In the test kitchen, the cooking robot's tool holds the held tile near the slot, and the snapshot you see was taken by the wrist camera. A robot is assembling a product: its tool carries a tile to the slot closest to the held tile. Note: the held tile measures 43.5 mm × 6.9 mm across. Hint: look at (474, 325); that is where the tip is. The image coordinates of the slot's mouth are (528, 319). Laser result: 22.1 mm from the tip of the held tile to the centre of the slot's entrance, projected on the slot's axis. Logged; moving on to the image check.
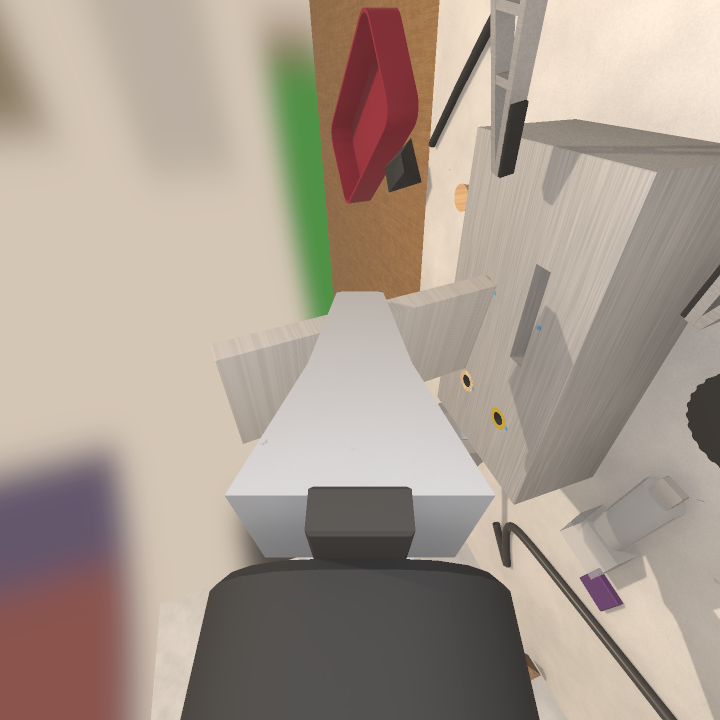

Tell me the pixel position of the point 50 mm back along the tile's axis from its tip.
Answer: (361, 359)
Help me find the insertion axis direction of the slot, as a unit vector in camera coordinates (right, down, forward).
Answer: [0.95, -0.21, 0.23]
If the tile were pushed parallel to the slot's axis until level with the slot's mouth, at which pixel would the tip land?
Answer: (521, 315)
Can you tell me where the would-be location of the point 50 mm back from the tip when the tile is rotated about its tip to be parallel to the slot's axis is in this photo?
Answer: (355, 351)
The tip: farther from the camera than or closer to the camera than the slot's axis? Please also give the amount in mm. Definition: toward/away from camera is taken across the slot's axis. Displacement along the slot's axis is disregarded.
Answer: Farther, 3 mm
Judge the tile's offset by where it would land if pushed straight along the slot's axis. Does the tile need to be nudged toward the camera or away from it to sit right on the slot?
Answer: Toward it
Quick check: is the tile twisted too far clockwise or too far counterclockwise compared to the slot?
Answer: clockwise
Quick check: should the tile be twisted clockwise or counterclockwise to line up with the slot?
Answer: counterclockwise
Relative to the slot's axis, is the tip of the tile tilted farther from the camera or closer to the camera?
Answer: Farther
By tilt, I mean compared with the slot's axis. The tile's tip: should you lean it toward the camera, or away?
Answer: toward
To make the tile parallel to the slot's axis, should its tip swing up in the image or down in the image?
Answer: Down
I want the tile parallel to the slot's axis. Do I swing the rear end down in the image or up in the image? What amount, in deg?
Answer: Up, 4°
